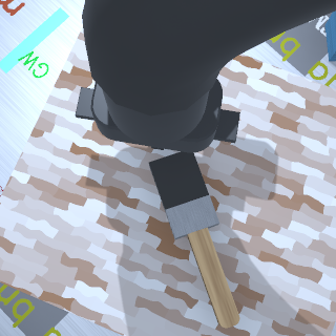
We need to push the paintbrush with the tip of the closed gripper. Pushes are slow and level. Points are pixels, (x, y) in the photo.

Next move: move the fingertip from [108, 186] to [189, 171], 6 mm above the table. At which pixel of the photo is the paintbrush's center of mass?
[195, 226]

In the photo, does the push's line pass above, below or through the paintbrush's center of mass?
Above it

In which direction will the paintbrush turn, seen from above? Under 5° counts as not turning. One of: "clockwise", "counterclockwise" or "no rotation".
clockwise
